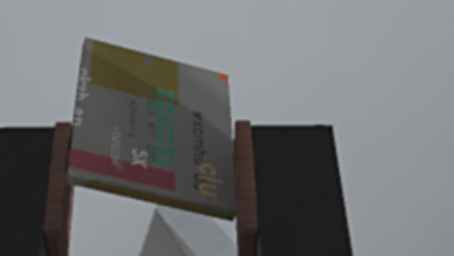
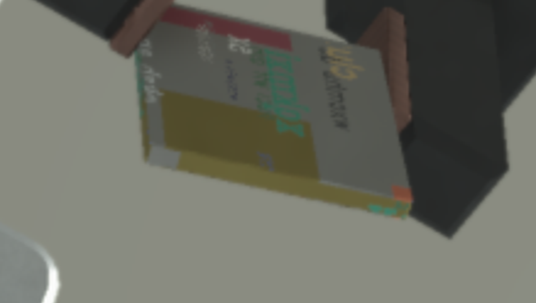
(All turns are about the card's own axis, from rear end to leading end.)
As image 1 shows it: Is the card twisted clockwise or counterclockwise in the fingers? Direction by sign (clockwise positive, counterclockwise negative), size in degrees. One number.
+19

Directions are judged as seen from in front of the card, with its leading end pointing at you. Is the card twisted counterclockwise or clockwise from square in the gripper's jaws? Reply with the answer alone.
Counterclockwise

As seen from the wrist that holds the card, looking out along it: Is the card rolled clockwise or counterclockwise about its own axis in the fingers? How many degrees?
Clockwise, 19°
